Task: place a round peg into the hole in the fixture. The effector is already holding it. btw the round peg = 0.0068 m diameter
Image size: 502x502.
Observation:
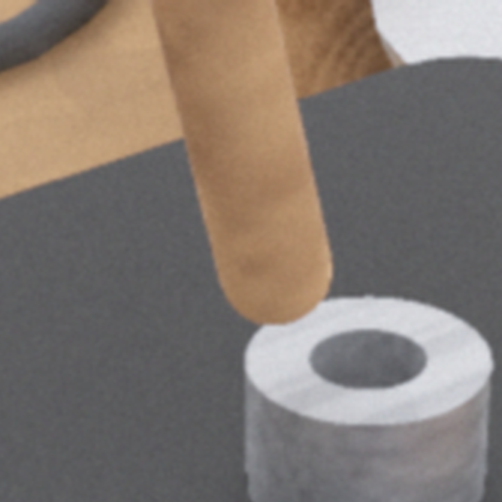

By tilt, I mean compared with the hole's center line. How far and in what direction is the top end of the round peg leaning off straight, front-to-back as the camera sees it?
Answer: 1.9° toward the camera
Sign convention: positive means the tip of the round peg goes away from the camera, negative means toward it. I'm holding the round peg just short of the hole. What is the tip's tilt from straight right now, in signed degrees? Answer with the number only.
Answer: 1.9
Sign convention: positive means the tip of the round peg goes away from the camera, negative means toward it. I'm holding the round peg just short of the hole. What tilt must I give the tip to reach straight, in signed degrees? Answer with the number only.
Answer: -1.9
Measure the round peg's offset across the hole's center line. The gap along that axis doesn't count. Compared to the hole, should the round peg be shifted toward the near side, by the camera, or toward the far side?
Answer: Toward the far side, 1.2 mm.
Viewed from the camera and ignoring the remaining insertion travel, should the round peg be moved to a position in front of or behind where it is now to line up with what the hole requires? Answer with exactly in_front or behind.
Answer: behind
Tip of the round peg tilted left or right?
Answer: Right
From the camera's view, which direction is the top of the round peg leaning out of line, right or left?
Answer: Left
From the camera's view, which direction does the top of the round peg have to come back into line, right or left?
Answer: Right
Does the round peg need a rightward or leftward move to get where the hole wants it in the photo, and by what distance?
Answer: Rightward, 5.0 mm
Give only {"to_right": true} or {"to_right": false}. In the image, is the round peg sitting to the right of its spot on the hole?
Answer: {"to_right": false}
